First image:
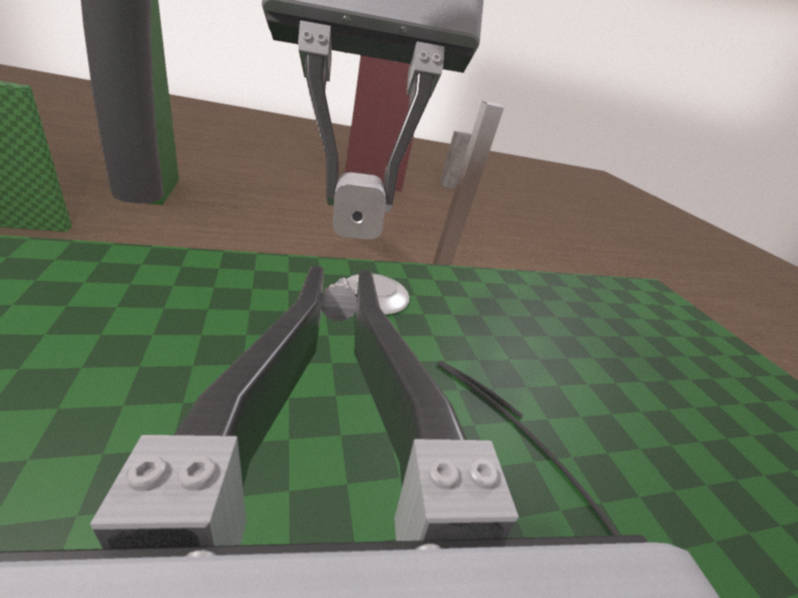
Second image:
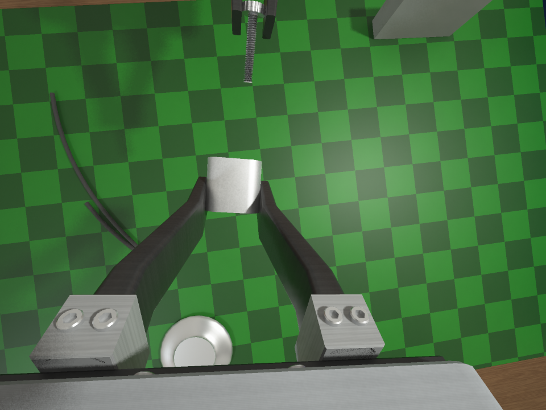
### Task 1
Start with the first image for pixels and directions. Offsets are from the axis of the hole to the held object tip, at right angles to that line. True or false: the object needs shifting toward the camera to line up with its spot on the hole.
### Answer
True
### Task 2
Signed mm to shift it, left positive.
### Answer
-4.9 mm
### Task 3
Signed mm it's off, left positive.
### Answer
4.9 mm
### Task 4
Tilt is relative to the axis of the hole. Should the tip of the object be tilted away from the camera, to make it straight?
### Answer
No
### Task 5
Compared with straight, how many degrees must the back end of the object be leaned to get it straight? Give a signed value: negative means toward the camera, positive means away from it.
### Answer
+19°
